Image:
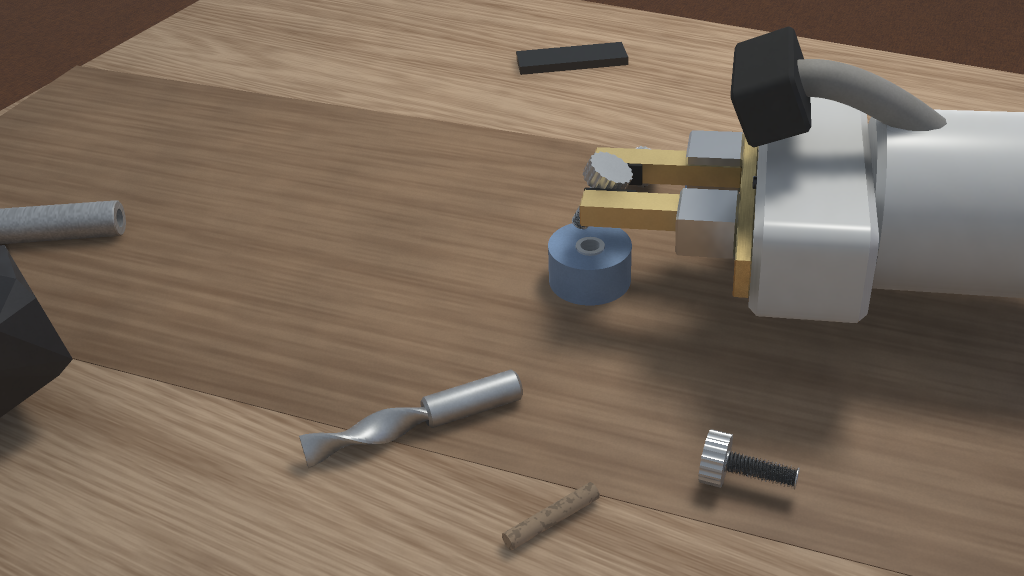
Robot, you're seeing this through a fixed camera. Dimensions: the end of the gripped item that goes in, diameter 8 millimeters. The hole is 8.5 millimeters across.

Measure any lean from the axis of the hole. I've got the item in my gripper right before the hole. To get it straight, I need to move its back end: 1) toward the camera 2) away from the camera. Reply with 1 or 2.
2
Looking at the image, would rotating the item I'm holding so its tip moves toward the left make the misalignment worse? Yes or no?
Yes
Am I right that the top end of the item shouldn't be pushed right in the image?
Yes
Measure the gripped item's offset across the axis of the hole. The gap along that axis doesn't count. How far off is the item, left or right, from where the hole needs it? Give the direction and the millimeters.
4.5 mm left
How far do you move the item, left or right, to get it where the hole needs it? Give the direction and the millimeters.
4.5 mm right
